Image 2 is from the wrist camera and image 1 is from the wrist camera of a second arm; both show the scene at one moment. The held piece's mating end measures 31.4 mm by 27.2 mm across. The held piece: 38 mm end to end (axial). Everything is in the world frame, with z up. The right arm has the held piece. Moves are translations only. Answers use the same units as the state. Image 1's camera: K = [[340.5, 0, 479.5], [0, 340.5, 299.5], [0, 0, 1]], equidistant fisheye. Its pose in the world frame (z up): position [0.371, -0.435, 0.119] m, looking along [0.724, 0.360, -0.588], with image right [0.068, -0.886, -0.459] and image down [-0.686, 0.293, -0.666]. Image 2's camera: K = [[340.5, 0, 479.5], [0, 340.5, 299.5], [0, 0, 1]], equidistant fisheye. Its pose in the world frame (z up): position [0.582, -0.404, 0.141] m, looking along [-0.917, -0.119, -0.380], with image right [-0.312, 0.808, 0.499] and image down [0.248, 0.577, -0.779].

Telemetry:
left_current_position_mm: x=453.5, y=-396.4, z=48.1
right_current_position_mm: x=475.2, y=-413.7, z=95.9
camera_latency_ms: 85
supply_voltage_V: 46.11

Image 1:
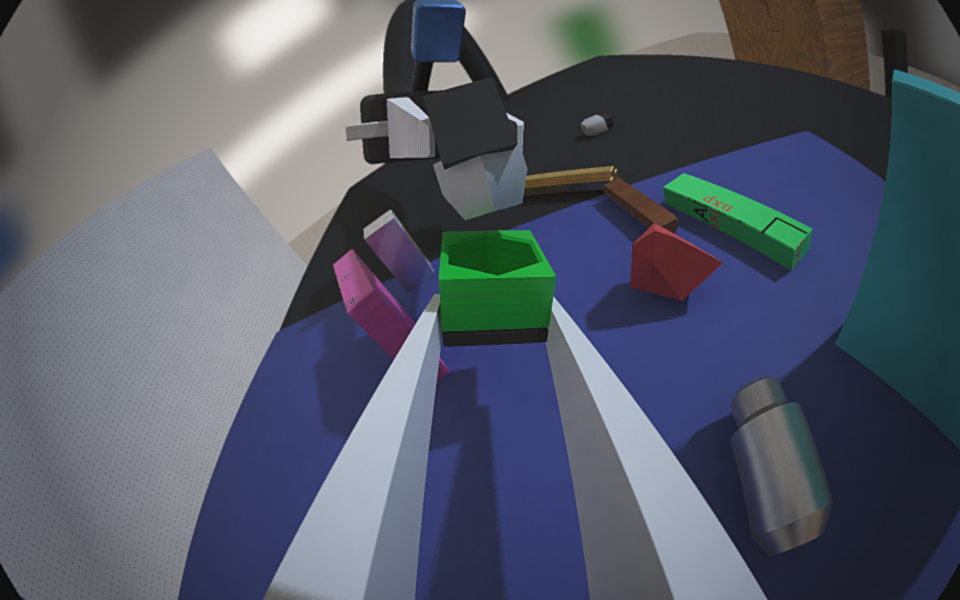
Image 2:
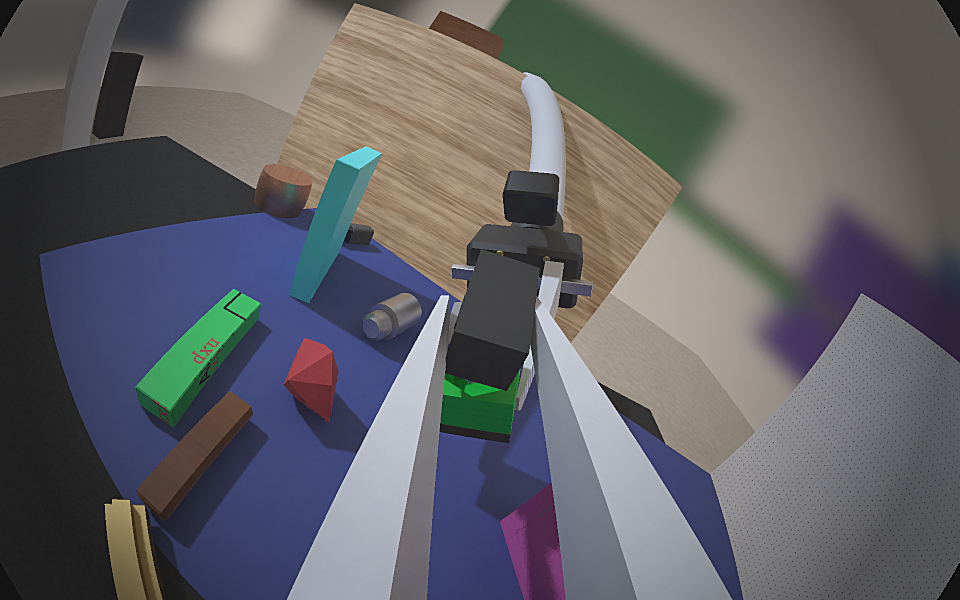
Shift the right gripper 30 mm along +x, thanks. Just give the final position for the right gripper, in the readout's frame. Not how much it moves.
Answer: x=505.2, y=-413.7, z=95.9
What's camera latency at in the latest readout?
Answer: 85 ms
